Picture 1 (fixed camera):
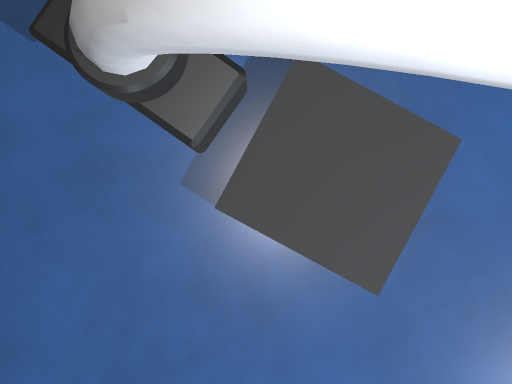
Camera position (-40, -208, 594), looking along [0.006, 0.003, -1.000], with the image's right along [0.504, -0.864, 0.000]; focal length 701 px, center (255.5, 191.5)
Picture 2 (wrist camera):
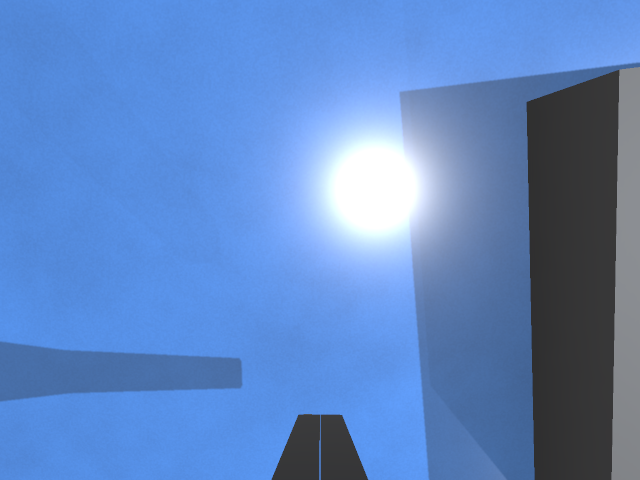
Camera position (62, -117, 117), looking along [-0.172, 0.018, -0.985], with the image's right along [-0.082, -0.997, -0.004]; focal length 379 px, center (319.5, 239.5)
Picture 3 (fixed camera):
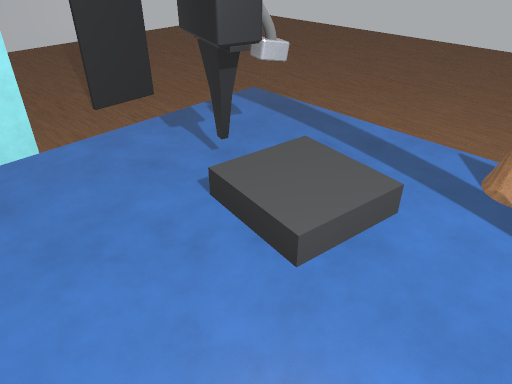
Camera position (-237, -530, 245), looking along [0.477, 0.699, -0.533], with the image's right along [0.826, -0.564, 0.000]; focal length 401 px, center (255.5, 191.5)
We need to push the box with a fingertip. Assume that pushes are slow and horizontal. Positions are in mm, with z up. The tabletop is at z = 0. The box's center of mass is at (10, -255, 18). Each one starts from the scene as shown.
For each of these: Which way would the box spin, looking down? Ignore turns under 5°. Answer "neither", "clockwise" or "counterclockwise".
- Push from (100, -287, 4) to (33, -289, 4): clockwise
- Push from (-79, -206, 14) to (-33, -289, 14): counterclockwise
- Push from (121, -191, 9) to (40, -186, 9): counterclockwise
